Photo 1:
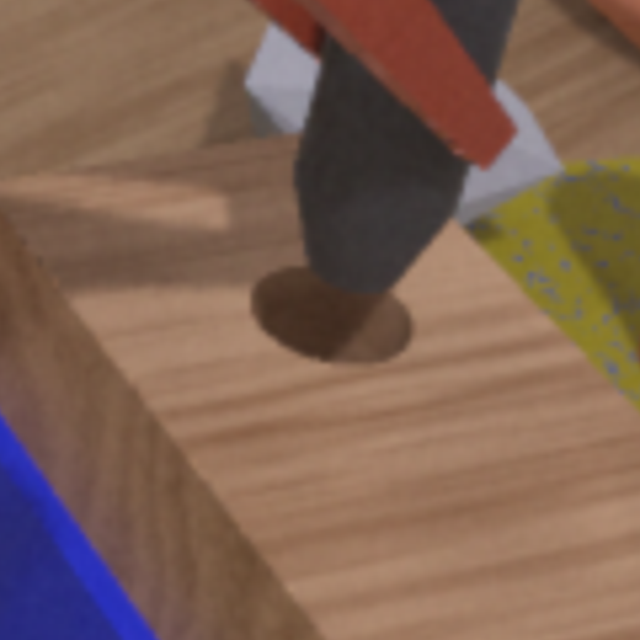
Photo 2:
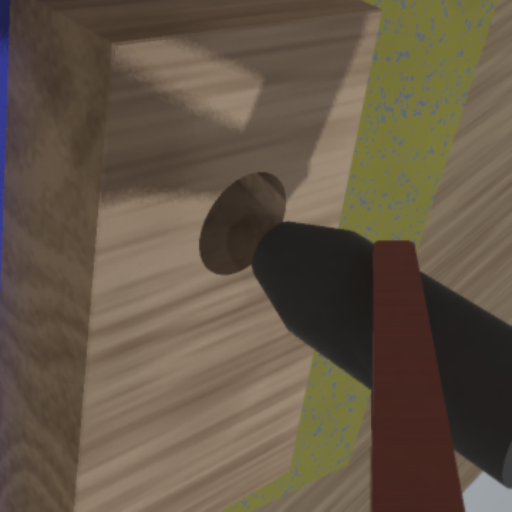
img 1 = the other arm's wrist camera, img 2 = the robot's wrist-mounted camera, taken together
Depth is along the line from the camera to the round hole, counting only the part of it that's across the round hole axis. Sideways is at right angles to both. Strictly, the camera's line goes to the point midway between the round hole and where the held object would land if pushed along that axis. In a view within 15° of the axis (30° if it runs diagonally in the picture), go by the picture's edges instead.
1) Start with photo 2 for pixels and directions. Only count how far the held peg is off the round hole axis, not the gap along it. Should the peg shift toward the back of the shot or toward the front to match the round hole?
Toward the front
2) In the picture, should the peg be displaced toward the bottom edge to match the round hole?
No
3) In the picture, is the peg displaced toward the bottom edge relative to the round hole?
Yes
